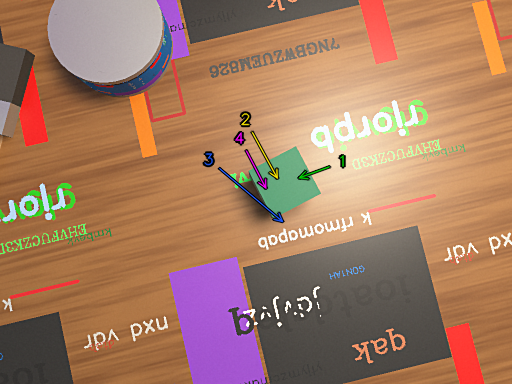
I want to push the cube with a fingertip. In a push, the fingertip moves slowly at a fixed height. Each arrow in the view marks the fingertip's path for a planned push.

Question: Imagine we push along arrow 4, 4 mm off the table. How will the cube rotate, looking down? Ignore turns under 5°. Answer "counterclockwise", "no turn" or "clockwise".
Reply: counterclockwise
